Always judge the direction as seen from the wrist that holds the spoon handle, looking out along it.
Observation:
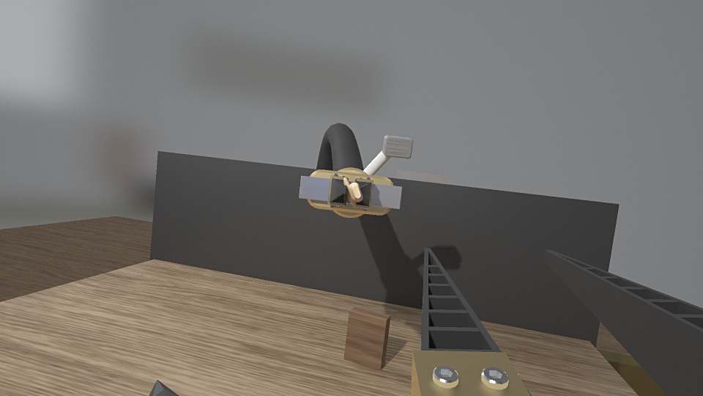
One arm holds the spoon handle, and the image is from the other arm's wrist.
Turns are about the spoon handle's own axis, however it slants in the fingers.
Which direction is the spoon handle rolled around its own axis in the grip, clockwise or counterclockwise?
Clockwise
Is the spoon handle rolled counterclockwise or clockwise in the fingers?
Clockwise
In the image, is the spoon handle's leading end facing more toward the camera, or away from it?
Toward
